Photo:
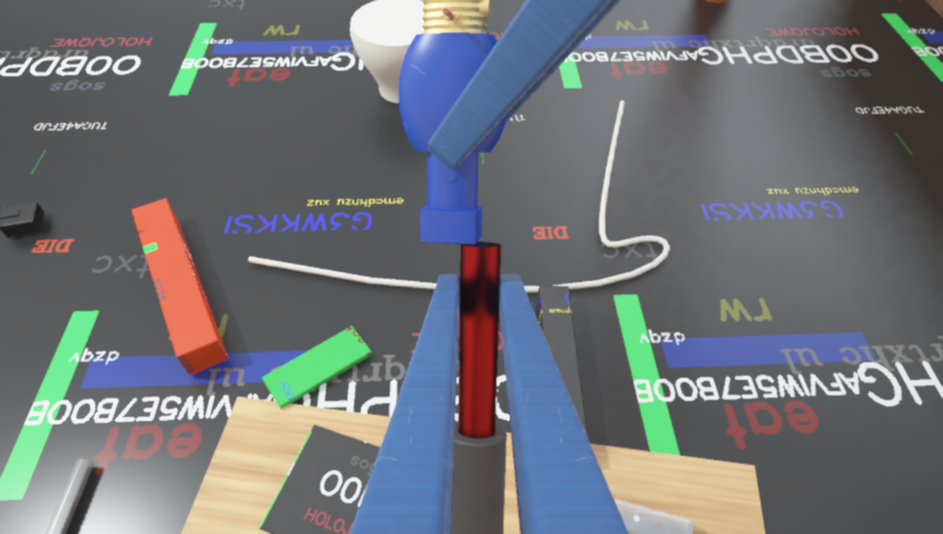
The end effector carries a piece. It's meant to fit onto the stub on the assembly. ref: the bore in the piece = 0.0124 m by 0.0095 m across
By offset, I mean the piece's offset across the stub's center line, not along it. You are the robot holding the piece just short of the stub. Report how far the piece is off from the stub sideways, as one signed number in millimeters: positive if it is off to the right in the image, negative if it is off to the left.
-8.2 mm
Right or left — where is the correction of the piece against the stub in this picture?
Right
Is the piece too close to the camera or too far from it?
Too far
